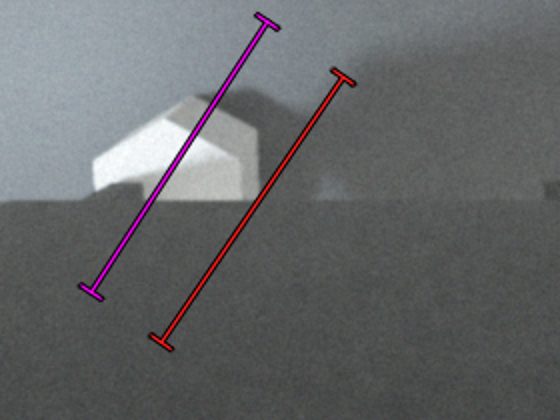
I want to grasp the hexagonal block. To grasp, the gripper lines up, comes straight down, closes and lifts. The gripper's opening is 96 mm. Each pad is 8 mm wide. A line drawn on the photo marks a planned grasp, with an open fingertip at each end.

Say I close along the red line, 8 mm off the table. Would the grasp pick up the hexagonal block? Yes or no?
No
